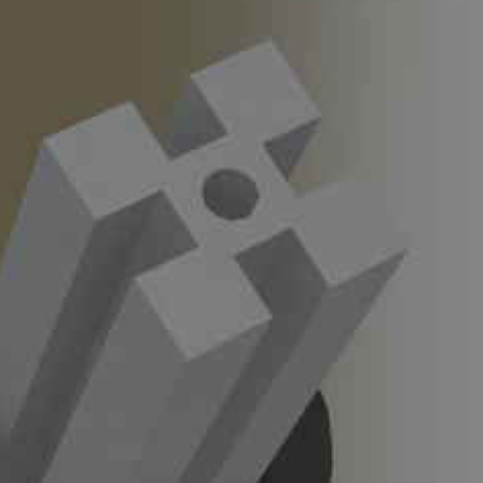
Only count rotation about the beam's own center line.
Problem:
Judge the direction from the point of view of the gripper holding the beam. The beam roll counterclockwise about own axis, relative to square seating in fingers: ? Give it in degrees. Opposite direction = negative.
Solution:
-24

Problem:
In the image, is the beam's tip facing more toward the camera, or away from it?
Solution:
Toward

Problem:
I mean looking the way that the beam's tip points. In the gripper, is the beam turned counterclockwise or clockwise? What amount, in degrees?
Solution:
Clockwise, 24°

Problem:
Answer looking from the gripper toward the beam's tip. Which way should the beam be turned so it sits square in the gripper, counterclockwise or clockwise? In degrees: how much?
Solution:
Counterclockwise, 24°
